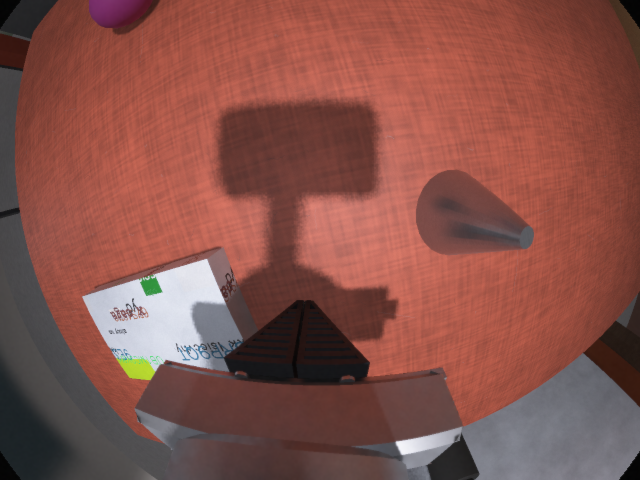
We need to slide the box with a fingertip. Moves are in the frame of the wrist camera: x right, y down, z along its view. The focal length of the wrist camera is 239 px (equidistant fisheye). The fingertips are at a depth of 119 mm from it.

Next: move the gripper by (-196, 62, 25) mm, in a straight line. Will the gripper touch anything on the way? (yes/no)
yes

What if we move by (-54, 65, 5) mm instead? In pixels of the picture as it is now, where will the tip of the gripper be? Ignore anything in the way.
(225, 393)
